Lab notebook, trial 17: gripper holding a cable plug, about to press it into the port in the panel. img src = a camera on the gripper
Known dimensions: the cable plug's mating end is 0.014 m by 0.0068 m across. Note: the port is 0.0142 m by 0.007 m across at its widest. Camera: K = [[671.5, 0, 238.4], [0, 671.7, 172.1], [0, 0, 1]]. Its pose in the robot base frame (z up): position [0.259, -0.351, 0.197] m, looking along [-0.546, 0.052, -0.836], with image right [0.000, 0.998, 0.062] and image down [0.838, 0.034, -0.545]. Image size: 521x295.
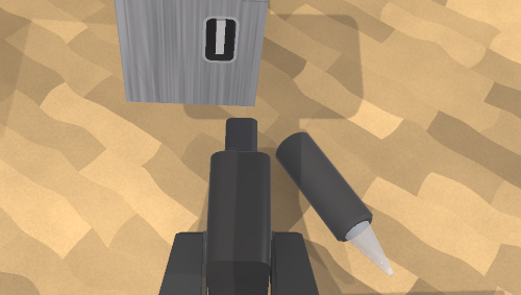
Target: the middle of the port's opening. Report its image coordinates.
[220, 40]
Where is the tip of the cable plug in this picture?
[241, 136]
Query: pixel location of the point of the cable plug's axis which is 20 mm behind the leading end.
[239, 215]
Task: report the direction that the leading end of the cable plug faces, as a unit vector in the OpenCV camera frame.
[0.02, -0.84, 0.54]
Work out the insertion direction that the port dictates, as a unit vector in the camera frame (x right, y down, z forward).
[0.00, -0.84, 0.55]
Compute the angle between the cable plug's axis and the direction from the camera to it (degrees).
54°
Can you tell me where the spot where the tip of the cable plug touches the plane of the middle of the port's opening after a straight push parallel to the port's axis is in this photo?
[241, 48]
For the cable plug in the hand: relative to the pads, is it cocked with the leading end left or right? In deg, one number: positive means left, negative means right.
-1
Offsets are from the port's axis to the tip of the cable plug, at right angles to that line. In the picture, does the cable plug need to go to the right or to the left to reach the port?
It needs to go to the left.
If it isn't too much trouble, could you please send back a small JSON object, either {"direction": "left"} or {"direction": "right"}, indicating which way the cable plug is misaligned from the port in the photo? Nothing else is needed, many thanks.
{"direction": "right"}
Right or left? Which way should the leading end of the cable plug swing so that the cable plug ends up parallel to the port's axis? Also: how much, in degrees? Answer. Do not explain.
Left, 1°
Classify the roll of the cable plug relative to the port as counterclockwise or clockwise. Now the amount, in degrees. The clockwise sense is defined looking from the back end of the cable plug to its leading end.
Counterclockwise, 4°
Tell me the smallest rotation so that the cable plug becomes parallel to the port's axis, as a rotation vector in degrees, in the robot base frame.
[0, -1, 1]
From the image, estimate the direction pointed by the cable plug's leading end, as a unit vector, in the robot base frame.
[-1.00, 0.02, 0.01]
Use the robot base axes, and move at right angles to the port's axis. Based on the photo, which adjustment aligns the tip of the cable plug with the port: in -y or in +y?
-y
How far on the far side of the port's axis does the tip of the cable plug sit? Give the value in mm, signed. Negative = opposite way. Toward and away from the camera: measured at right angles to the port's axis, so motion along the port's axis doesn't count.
2.8
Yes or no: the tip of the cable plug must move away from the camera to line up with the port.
No
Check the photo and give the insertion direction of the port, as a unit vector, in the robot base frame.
[-1.00, 0.00, 0.00]
